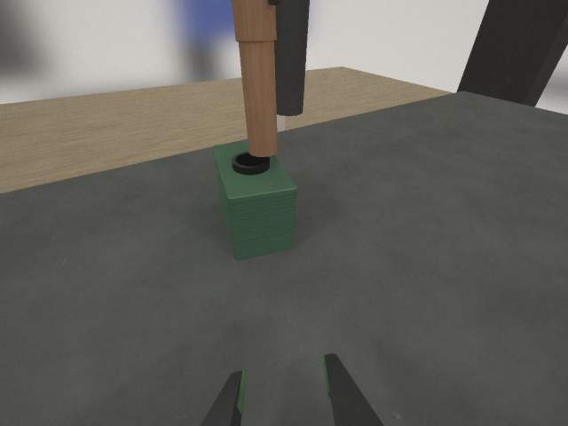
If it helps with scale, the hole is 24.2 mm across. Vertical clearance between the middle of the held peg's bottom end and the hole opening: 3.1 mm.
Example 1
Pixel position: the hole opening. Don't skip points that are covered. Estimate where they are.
[250, 159]

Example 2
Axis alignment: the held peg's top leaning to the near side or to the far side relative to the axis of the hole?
far side

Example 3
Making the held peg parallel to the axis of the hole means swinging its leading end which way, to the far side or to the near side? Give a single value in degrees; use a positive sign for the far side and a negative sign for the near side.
3

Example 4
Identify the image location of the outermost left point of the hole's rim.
[235, 159]

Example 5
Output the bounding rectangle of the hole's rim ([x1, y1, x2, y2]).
[235, 152, 266, 166]

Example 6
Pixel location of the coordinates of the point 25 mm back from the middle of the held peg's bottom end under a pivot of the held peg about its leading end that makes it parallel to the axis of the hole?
[262, 120]

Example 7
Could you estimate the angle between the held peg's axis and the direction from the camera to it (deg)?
69

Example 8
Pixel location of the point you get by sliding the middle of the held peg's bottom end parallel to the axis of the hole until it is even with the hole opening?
[263, 154]

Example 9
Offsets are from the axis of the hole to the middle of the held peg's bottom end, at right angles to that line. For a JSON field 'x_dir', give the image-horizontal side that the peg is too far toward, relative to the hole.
right

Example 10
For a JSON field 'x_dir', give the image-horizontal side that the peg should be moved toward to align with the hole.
left

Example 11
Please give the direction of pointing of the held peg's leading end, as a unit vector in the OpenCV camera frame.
[0.02, 0.83, 0.55]

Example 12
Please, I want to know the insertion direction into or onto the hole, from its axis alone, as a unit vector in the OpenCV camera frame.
[-0.02, 0.81, 0.59]

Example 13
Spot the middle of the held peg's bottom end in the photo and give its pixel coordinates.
[263, 151]

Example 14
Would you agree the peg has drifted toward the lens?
No

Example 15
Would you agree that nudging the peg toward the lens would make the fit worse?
No
